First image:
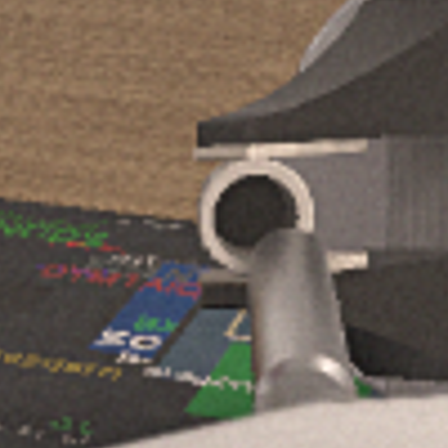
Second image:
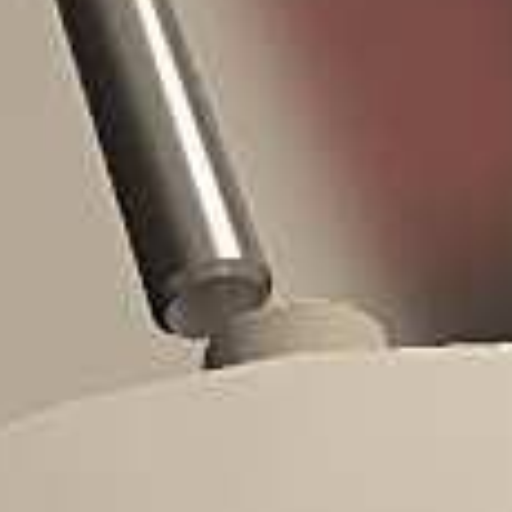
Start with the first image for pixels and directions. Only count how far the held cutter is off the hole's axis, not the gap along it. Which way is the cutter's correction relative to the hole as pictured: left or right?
Left
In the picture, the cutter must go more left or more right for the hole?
More left
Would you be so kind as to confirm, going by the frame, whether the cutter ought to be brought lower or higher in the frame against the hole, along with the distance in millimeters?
Higher, 5.3 mm
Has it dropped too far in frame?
Yes
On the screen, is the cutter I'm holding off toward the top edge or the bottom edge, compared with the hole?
bottom
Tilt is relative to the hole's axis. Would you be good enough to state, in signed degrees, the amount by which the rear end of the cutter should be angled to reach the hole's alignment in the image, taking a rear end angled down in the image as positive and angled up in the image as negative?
-12°
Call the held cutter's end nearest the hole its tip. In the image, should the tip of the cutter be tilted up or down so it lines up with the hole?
down
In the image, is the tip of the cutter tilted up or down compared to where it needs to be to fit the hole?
up
